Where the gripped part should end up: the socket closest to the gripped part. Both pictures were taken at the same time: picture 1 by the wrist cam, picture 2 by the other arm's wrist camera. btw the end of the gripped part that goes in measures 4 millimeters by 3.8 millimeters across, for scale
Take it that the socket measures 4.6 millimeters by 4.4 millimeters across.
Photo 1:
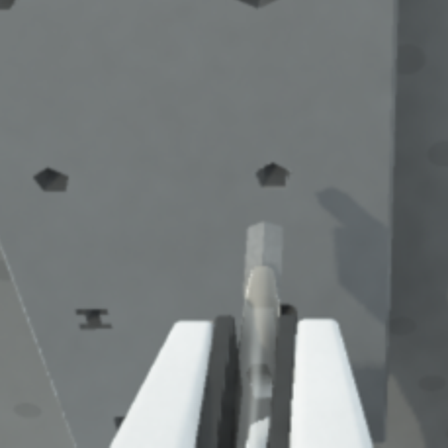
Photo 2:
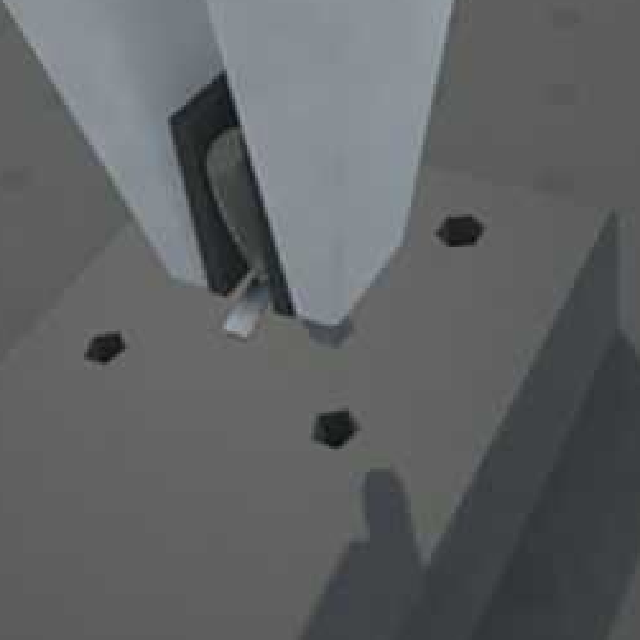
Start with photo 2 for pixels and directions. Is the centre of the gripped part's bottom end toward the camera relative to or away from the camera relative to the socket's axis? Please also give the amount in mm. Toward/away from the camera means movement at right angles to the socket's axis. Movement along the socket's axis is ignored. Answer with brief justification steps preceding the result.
Photo 2: tip at [334, 330], socket at [334, 428]
Photo 1: tip at [265, 229], socket at [273, 176]
Let g be the gap along the axis, d the offset away from photo 2's camera, and s the offset to the right in photo 2
s ≈ 2.2 mm
In photo 2 it looks 8.6 mm out along the axis: 0.61 g + 0.79 d - 0.01 s = 8.6
In photo 1 it looks 5.8 mm out along the axis: 0.73 g - 0.46 d - 0.5 s = 5.8
Solving: g = 11.0 mm, d = 2.4 mm
Answer: Away, 2.4 mm
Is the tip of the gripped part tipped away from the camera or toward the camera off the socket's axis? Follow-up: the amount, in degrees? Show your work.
If it were straight, the gripped part would be seen about 42° from end-on
It's seen about 32° from end-on
Its rear end leans 42 - 32 = 10° toward the camera, so its tip points away from the camera
Answer: Away, 10 degrees
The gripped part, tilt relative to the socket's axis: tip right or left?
Right
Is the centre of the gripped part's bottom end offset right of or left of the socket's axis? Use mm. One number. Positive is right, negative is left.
2.2
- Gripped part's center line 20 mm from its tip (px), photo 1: [255, 427]
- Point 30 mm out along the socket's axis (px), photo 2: [275, 201]
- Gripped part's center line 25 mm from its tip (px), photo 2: [243, 178]
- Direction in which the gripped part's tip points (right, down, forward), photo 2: [0.20, 0.57, 0.80]
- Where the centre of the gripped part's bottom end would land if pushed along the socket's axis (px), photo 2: [351, 403]
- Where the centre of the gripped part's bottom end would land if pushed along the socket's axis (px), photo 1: [272, 158]
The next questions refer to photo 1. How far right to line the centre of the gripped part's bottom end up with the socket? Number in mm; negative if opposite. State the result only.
0.3
